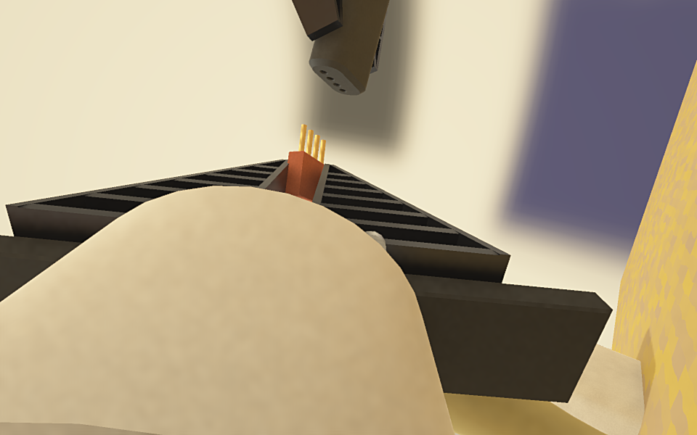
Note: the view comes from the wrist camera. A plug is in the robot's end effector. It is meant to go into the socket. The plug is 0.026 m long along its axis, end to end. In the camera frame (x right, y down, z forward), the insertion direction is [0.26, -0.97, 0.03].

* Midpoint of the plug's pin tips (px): (314, 133)
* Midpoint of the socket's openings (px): (333, 81)
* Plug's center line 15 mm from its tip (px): (310, 171)
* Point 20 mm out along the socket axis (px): (320, 130)
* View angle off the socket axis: 70 deg
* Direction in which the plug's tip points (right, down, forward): [0.09, -0.98, 0.15]
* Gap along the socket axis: 23 mm
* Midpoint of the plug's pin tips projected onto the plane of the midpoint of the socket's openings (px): (330, 75)
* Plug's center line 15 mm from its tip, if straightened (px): (303, 171)

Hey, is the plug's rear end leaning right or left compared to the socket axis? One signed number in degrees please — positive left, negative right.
-8

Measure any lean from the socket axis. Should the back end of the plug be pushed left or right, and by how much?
Left, 8°

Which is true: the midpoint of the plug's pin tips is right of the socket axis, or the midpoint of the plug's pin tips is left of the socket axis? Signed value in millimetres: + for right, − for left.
-2

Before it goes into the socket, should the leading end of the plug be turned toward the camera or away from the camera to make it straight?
toward

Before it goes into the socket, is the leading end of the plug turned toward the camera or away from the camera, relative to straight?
away

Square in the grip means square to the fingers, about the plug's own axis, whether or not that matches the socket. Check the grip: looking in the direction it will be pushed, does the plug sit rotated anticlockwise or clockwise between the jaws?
It sits rotated anticlockwise between the jaws.

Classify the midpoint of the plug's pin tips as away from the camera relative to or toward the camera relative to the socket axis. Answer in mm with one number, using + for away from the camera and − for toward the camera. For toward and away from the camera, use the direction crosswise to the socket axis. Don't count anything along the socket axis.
-5

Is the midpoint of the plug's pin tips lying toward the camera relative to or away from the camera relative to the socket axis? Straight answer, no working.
Toward
